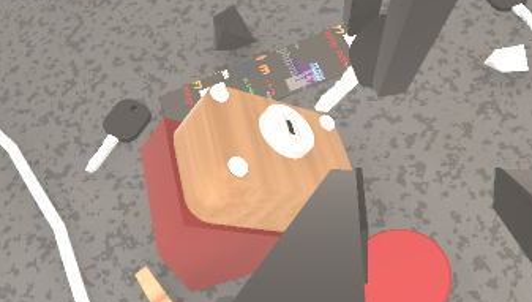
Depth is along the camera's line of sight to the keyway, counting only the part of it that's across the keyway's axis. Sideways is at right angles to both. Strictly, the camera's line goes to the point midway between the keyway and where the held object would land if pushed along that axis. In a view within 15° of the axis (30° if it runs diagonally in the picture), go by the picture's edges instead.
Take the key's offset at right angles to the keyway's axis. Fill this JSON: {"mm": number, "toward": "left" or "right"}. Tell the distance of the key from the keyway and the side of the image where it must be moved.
{"mm": 2.8, "toward": "left"}
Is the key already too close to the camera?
No
